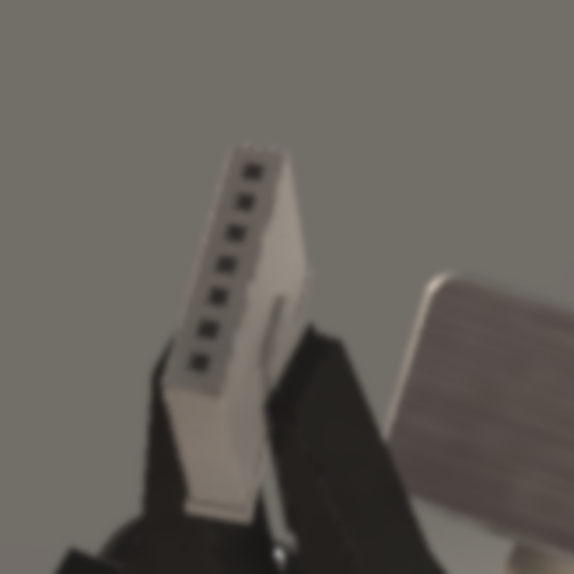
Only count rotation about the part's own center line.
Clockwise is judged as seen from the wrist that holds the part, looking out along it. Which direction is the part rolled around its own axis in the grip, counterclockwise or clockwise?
Clockwise
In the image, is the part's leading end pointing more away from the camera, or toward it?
Toward
